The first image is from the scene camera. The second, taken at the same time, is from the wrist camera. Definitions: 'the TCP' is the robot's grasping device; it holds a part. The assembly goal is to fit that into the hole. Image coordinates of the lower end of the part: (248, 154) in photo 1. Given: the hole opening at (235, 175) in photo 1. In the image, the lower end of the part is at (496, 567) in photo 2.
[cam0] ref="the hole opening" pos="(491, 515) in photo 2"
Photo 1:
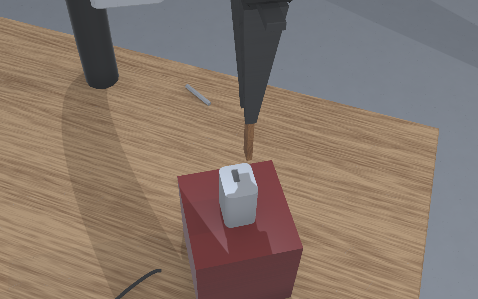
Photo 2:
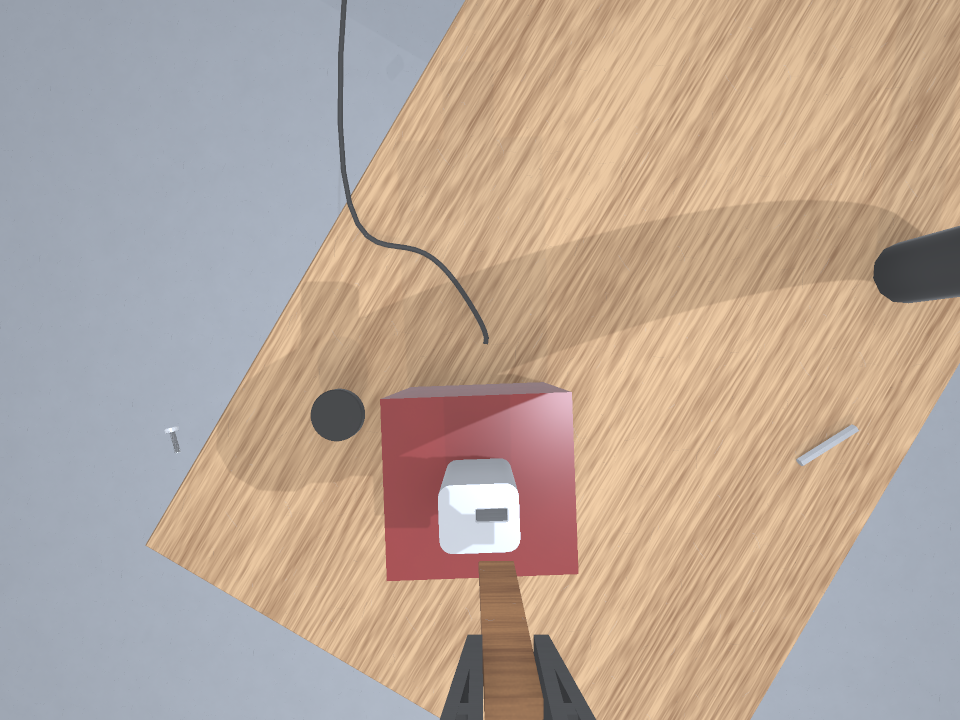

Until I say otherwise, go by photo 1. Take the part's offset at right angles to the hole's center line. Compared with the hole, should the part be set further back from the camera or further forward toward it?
Further forward

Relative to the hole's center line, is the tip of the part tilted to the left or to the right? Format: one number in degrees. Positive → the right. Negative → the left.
0

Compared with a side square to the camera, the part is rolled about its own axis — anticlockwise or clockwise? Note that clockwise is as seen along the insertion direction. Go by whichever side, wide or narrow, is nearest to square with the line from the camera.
anticlockwise

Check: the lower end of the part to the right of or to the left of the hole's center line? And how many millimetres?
10.4 mm right

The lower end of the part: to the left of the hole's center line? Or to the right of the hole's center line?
right
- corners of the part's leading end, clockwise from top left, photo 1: (243, 149), (249, 148), (252, 160), (246, 161)
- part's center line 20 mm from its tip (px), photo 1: (248, 139)
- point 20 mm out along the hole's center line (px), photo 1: (236, 162)
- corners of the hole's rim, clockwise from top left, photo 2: (475, 509), (507, 508), (507, 521), (476, 522)
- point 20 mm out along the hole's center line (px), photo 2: (493, 532)
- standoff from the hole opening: 26.9 mm
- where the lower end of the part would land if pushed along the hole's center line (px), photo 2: (494, 539)
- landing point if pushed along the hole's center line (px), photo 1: (246, 173)
